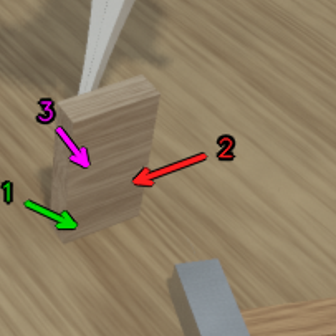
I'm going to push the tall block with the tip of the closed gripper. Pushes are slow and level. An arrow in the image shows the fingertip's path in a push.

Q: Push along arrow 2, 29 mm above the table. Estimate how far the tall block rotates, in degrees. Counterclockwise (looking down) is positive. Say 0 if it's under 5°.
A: 0
